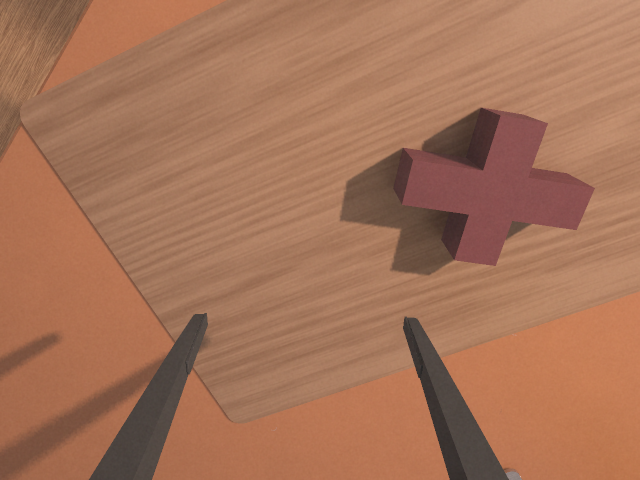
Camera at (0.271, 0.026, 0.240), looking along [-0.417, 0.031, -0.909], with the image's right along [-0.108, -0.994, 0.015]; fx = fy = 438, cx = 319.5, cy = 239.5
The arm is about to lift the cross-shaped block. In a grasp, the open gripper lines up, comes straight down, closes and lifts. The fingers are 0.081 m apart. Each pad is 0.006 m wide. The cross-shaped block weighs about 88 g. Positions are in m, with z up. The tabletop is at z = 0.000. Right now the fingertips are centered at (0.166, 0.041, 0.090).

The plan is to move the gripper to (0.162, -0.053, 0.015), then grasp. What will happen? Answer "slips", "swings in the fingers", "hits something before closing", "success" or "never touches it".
success

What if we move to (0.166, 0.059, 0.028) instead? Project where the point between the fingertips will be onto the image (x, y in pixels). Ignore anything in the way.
(274, 257)

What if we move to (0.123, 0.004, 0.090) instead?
(397, 391)
